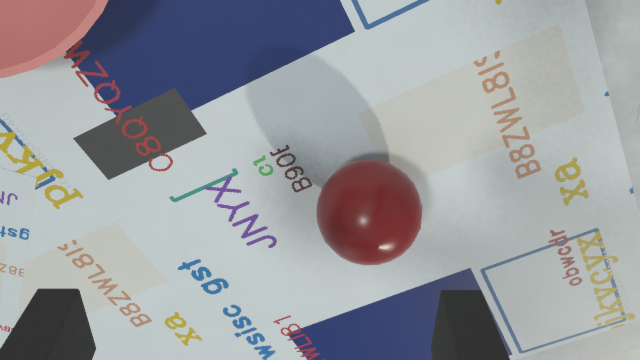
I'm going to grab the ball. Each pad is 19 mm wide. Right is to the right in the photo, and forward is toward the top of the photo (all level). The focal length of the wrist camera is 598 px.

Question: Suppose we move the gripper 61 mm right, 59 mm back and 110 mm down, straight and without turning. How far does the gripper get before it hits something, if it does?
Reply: About 121 mm

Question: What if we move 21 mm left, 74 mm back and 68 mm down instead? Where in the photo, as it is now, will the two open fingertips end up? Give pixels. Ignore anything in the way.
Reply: (131, 320) and (328, 320)
